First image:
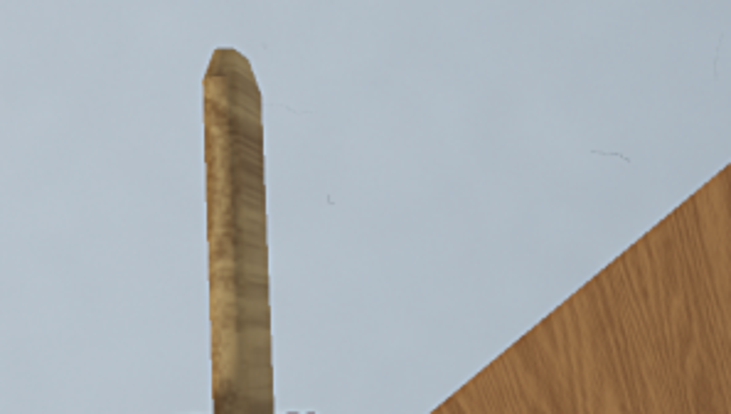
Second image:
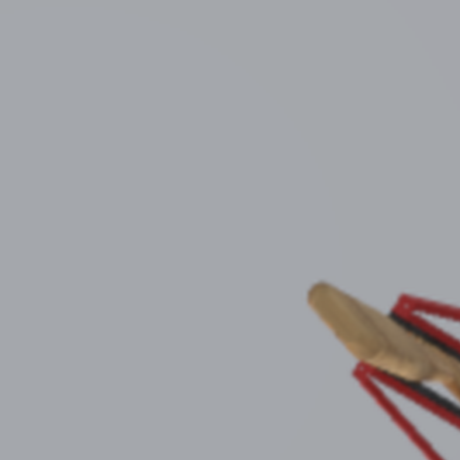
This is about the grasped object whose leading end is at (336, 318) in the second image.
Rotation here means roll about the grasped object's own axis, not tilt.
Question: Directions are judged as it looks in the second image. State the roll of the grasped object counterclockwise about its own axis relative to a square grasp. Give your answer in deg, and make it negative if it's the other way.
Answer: -16
